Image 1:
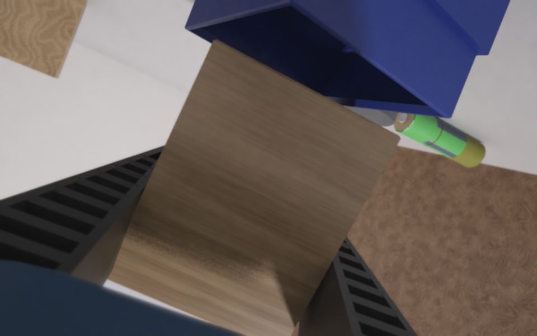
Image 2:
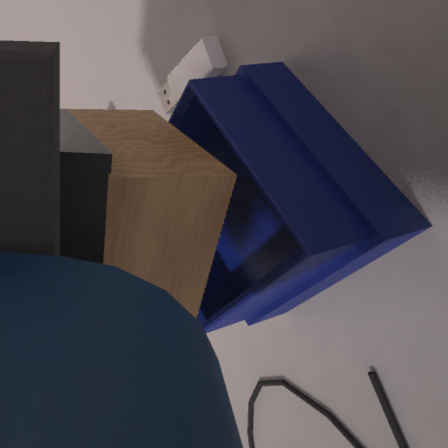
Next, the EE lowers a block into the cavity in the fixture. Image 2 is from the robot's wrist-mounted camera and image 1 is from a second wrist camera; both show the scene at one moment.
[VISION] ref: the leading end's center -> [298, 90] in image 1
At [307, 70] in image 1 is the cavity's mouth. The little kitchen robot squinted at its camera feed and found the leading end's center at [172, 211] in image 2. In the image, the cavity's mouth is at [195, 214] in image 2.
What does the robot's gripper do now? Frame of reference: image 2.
Tilt the block's tail end 9° toward the bottom of the picture and 4° to the near side, pivoting on its leading end. Twist it 27° clockwise, as seen from its tail end. Shift the block 2.6 mm toward the bottom of the picture and 3.4 mm to the near side. Then slide it straight in.
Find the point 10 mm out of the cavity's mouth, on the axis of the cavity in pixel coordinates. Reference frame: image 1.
[295, 102]
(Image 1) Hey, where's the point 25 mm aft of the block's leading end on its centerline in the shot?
[261, 163]
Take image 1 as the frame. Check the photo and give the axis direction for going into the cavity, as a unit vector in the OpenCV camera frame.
[0.37, -0.93, -0.01]
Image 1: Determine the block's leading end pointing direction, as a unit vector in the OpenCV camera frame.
[0.45, -0.88, -0.14]
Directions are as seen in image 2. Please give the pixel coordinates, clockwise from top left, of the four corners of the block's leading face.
[154, 112], [236, 175], [193, 328], [133, 232]
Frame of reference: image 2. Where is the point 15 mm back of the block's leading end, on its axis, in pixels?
[128, 213]
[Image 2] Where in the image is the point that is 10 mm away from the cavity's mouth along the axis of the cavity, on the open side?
[168, 220]
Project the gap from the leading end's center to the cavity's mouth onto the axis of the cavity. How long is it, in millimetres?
5.6 mm
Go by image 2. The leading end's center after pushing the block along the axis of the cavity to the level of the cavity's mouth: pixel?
[187, 208]
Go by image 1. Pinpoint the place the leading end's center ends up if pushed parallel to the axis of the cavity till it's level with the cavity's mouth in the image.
[305, 73]
